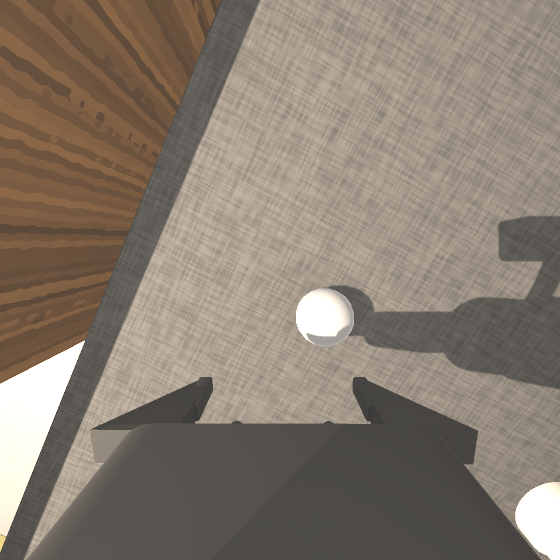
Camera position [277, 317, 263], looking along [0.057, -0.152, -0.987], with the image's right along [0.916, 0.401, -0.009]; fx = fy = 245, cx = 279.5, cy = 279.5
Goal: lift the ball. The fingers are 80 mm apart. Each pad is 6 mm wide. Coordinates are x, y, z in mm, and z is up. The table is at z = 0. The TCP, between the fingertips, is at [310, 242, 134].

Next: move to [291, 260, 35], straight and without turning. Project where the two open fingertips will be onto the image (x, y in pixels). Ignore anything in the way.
[230, 301] and [314, 301]

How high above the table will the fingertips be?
35 mm

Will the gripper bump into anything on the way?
Yes.
